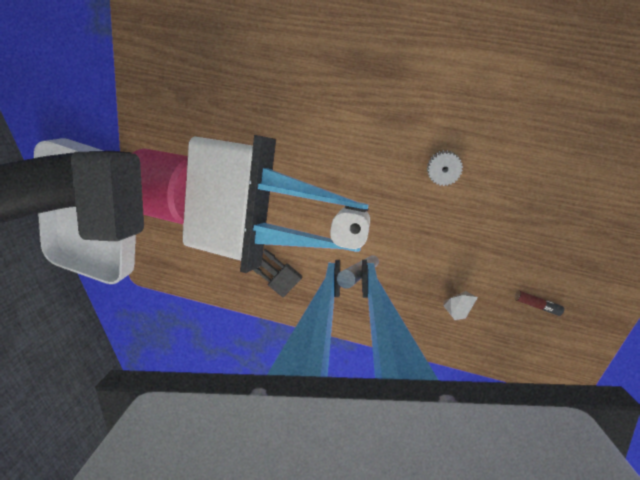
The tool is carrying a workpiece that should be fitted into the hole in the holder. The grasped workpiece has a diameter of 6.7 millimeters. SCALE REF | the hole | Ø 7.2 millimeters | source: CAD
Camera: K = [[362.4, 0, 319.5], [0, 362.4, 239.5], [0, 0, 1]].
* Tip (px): (372, 261)
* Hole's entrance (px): (355, 228)
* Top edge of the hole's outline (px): (355, 223)
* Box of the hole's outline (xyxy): [349, 223, 360, 234]
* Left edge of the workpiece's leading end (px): (367, 260)
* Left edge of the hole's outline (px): (349, 228)
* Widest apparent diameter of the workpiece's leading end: 12 px
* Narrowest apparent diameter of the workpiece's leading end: 12 px
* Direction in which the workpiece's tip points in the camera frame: [0.27, -0.03, 0.96]
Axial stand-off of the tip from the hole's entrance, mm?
Can't tell exactly from nearly end-on: about 7 to 30 mm. A look from the side would settle it.
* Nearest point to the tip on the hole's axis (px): (352, 235)
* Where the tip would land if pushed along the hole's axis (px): (373, 252)
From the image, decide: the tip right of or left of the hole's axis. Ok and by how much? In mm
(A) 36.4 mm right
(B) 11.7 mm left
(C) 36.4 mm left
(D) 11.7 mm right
D
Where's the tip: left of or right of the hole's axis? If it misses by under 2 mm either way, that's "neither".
Right
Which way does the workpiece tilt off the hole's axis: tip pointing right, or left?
Right
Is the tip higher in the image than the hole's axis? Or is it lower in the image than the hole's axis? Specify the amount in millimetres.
Lower, 14.4 mm
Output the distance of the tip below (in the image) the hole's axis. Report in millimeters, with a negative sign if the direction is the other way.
14.4
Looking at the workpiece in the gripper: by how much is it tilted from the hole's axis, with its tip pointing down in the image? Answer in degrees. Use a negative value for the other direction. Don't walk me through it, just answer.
10
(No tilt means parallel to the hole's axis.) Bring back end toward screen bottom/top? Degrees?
Toward screen bottom, 10°
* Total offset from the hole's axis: 18.6 mm
